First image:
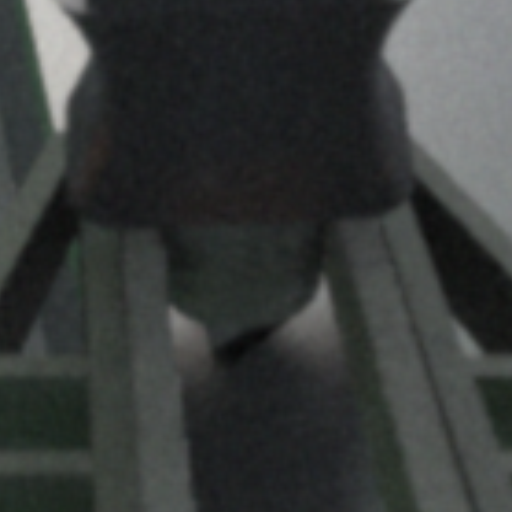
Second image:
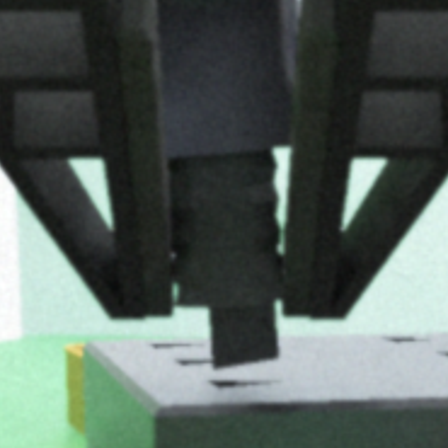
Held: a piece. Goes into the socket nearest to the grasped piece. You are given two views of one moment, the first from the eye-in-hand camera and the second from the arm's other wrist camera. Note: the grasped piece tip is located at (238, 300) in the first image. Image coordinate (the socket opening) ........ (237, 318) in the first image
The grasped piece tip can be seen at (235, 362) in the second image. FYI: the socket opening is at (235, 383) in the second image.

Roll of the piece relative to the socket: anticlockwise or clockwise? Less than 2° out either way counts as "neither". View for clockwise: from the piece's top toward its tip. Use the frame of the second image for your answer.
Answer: clockwise
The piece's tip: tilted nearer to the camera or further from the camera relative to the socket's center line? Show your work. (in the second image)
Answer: If it were straight, the piece would be seen about 85° from end-on
It's seen about 81° from end-on
Its top leans 85 - 81 = 4° nearer to the camera, so its tip points further from the camera
Answer: further
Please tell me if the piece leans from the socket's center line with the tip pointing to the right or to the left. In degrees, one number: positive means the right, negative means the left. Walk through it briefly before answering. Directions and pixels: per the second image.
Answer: Tip at (235, 362)
20 mm back along its center line: (216, 110)
If it were straight, that would be at (232, 110)
The difference has a component of 16.0 px to the left
At about 12.62 px/mm, that's 16.0 / 12.62 = 1.3 mm
Its top leans asin(1.3 / 20) = 4° that way, so its tip points to the right
Answer: 4
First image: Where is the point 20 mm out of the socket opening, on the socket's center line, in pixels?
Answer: (258, 106)
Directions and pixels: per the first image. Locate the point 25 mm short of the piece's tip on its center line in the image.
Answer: (235, 51)
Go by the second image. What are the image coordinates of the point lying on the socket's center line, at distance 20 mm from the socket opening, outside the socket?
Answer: (233, 132)
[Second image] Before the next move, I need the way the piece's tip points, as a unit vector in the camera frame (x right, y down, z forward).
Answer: [0.07, 0.95, 0.29]
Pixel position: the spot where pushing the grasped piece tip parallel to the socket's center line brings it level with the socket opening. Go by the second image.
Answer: (235, 383)
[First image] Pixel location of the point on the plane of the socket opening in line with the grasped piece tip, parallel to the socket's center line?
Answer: (237, 316)
